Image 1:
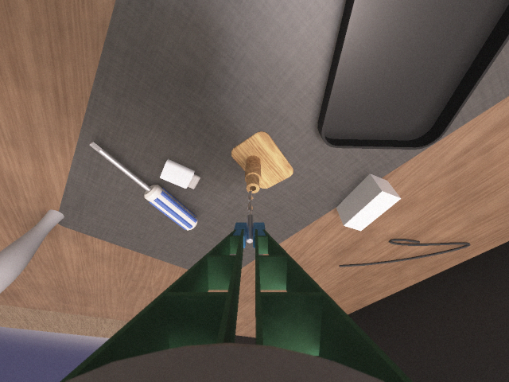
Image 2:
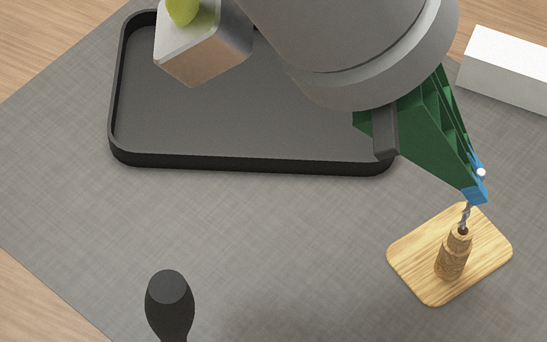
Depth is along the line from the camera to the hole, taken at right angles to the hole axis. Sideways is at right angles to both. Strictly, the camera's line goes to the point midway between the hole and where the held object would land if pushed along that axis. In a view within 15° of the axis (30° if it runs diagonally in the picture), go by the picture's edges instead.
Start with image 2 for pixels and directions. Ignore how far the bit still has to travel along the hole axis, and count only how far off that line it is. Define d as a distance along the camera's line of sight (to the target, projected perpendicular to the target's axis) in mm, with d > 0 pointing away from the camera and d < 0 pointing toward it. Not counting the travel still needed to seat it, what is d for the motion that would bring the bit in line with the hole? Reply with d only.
3
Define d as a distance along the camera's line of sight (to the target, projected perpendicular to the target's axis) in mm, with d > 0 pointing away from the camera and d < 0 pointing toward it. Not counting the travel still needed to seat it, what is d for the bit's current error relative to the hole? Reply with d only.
-3
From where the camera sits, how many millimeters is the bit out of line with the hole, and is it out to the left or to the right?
2 mm, to the left
